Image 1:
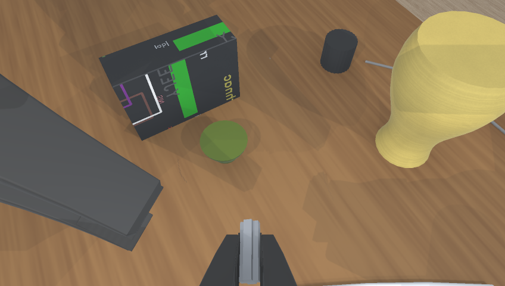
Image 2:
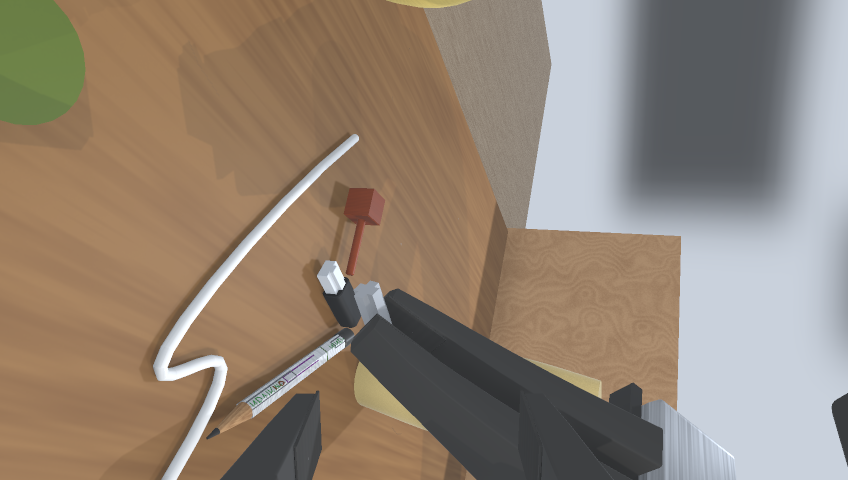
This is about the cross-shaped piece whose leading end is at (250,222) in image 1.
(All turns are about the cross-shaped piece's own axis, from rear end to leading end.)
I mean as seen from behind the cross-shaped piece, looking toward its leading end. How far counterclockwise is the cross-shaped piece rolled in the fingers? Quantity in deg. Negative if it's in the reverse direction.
15.2
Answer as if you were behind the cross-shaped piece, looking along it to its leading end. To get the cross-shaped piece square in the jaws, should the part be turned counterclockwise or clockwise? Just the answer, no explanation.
clockwise
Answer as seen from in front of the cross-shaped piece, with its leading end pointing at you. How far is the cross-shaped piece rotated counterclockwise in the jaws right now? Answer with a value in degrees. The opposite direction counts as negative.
-15.2
